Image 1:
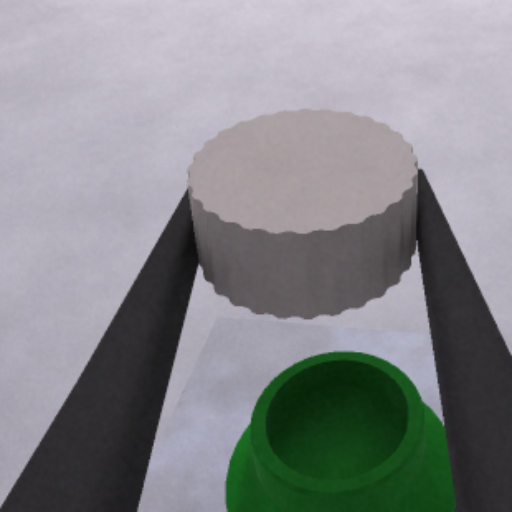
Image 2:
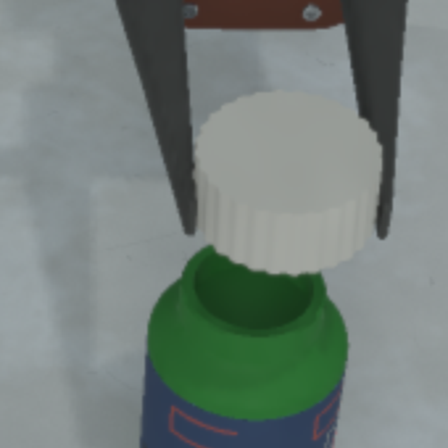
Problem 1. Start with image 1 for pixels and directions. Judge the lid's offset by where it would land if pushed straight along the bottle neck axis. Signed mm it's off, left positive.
2.5 mm
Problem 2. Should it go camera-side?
Yes.
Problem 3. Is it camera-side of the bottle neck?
No.
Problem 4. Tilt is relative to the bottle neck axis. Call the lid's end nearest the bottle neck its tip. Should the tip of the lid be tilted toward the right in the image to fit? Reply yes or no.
yes
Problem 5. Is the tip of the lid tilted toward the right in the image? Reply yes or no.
no
